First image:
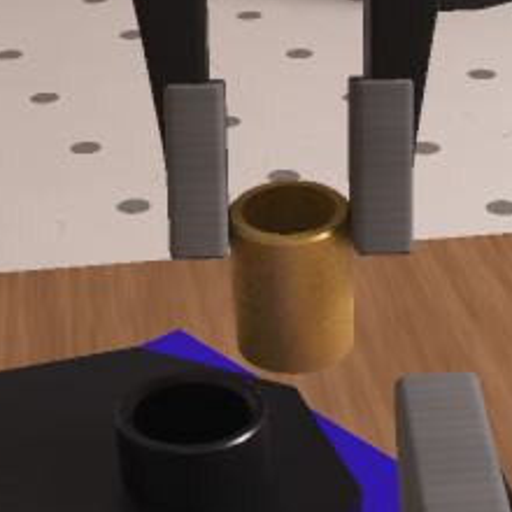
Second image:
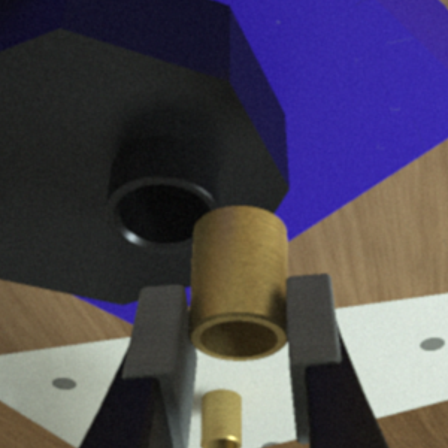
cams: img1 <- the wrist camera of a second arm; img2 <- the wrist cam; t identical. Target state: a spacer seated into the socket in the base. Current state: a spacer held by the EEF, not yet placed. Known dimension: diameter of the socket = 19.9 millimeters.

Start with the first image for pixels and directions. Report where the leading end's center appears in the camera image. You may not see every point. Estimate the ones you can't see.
(295, 338)
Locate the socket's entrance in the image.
(191, 408)
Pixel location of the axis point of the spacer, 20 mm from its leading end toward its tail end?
(290, 236)
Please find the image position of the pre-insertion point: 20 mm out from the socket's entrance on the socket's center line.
(185, 303)
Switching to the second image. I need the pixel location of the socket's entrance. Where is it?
(163, 218)
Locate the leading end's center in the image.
(240, 234)
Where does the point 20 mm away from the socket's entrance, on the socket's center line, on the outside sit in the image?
(158, 290)
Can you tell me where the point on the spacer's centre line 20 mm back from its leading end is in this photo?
(239, 317)
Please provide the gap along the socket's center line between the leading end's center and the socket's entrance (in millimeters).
10 mm
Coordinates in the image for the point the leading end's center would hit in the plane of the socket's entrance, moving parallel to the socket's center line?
(240, 198)
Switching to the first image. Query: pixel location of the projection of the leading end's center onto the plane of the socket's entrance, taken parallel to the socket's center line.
(296, 391)
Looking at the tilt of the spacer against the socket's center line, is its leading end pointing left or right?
Right
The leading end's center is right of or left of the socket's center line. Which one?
Right
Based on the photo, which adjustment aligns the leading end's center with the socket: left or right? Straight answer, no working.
Left
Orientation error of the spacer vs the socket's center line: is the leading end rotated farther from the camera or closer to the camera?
Farther
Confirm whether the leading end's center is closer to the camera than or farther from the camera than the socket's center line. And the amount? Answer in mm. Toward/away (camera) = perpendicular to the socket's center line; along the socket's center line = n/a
Farther, 4 mm
